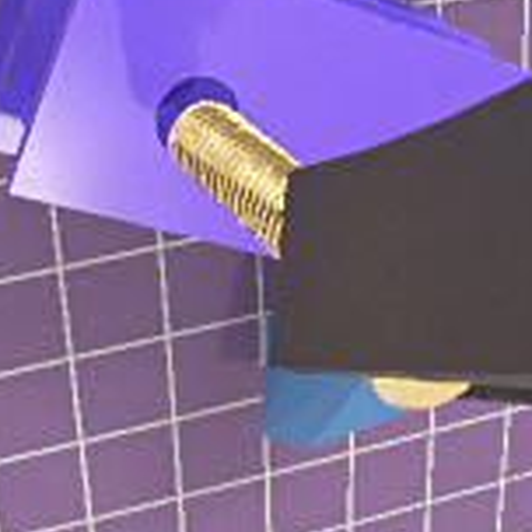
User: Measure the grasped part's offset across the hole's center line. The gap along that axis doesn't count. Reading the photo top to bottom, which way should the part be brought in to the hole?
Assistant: Toward the bottom

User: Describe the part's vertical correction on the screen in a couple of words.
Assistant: Move it down

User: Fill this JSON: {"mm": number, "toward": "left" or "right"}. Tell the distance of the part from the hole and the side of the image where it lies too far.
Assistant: {"mm": 2, "toward": "left"}

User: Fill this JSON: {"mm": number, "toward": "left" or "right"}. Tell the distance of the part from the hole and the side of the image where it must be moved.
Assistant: {"mm": 2, "toward": "right"}

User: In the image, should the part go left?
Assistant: No

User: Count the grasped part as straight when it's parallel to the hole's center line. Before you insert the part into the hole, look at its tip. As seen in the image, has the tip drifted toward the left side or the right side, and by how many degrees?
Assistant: The left side, 6.1 degrees

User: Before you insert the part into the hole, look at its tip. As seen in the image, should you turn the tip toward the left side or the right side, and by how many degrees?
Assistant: The right side, 6.1 degrees

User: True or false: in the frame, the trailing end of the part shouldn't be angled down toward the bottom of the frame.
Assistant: True
